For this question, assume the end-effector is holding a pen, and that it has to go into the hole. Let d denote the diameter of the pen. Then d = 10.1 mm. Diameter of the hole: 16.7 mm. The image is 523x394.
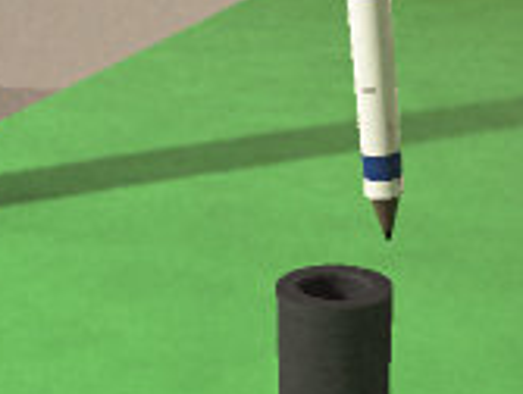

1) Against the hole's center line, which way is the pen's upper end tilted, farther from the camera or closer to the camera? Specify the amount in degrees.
2° closer

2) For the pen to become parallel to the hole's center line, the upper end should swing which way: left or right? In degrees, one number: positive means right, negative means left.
6

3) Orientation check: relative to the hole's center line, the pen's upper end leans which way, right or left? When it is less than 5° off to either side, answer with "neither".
Left

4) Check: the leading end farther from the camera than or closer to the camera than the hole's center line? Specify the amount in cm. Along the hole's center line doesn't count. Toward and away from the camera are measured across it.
2.87 cm farther

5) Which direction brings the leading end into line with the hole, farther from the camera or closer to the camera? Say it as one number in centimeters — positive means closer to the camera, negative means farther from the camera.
2.87
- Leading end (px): [388, 240]
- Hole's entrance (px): [334, 285]
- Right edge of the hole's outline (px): [369, 286]
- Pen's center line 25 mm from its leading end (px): [381, 146]
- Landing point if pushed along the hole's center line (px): [388, 246]
